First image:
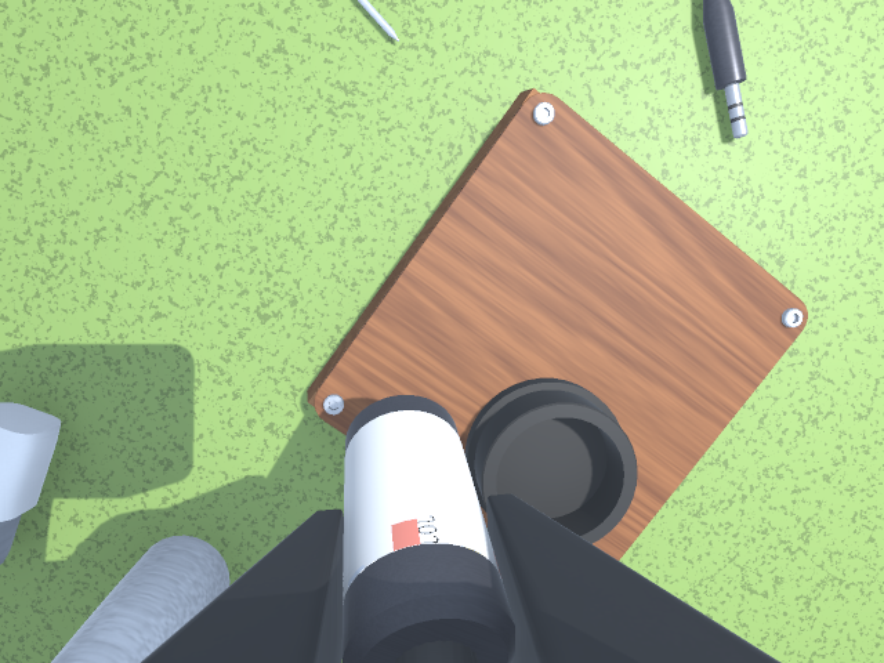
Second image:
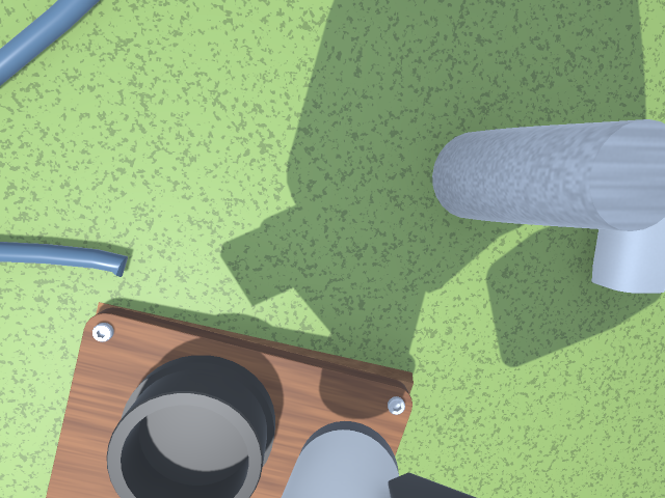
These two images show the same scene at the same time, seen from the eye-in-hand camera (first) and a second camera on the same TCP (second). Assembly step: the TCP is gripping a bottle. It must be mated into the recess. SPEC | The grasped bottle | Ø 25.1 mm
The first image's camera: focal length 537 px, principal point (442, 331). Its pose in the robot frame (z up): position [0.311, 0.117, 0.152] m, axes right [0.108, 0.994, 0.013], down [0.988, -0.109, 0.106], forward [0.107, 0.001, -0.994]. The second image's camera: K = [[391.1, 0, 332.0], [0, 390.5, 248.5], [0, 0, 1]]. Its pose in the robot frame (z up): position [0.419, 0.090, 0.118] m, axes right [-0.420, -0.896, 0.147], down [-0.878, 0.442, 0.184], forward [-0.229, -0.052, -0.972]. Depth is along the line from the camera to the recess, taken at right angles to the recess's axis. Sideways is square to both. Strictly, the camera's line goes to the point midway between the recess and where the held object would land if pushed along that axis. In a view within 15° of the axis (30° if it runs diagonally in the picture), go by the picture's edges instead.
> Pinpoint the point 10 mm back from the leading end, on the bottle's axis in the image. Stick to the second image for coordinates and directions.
(344, 490)

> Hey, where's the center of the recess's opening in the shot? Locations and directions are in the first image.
(560, 480)

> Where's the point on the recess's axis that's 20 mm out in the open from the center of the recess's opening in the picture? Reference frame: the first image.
(589, 521)

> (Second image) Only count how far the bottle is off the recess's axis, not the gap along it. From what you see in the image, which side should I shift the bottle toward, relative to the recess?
The left

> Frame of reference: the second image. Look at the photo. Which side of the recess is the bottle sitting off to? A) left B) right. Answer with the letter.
B

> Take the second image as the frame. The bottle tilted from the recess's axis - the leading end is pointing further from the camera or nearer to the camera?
further

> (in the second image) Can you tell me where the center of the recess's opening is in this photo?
(185, 462)

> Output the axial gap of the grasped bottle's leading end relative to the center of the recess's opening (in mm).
4.9 mm

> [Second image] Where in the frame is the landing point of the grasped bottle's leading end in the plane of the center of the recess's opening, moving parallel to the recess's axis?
(345, 456)

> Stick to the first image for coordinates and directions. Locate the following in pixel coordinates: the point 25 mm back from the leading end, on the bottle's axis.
(412, 519)

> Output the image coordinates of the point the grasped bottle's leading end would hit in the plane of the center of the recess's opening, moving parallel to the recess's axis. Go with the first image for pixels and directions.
(401, 430)

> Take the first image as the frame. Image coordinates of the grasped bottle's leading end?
(401, 437)

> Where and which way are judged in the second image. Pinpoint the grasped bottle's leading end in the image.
(347, 469)

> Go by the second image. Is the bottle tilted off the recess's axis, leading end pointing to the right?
yes

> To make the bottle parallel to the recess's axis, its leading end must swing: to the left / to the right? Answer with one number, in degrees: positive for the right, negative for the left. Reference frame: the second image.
-11.5
